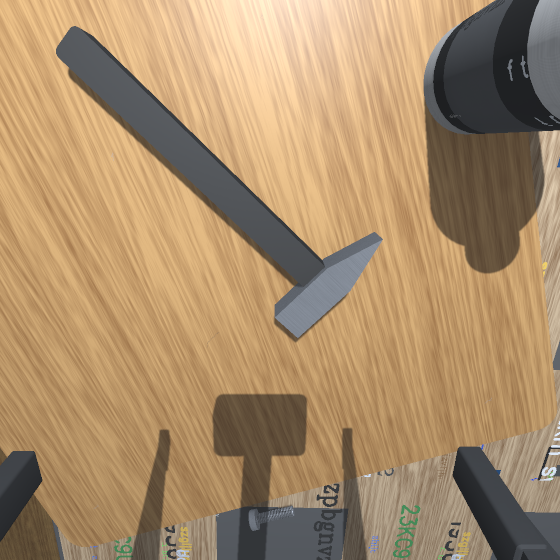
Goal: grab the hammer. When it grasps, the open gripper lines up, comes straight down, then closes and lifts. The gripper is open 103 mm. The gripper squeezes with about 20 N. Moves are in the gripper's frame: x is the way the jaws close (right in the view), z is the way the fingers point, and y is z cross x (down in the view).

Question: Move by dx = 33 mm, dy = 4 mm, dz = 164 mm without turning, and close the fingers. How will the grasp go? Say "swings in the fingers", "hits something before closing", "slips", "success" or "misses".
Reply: success

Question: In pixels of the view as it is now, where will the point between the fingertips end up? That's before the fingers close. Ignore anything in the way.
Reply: [315, 271]

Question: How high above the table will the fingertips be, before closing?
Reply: 6 mm

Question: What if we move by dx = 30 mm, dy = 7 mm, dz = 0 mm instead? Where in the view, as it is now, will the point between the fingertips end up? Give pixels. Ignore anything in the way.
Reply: [365, 482]

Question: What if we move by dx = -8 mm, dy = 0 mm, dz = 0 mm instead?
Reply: [217, 463]
